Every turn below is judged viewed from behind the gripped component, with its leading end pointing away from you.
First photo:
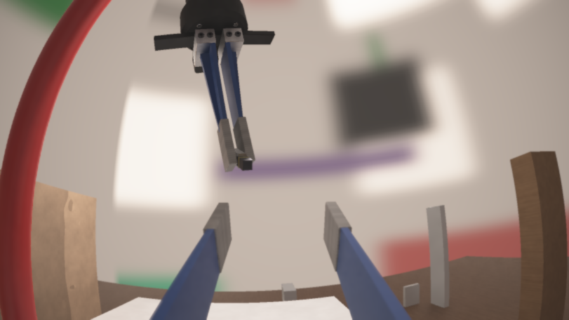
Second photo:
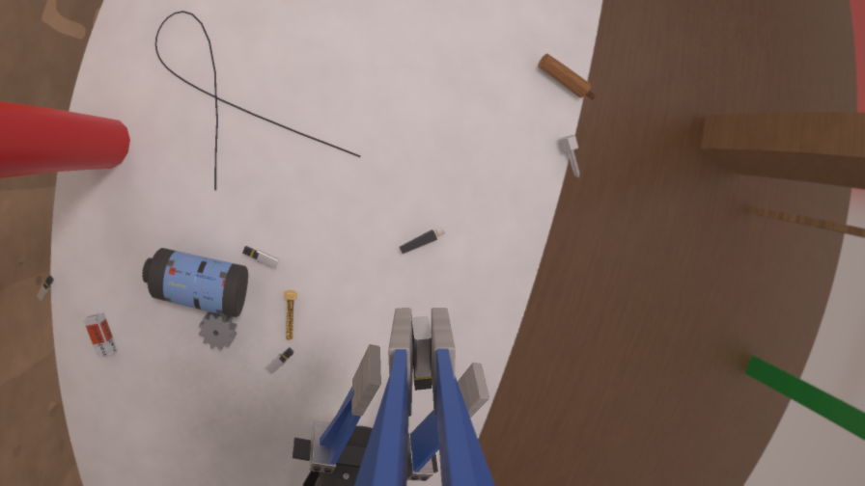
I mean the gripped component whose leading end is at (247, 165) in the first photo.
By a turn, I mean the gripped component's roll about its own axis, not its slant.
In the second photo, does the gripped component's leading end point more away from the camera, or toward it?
Away
